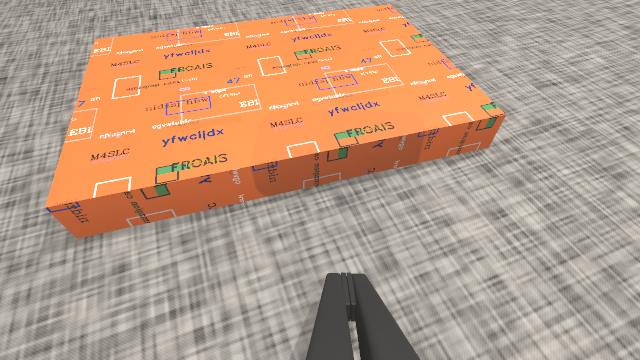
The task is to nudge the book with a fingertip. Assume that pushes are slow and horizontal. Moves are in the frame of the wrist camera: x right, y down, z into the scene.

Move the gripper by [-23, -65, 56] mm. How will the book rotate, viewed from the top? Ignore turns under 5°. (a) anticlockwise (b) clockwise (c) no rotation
c
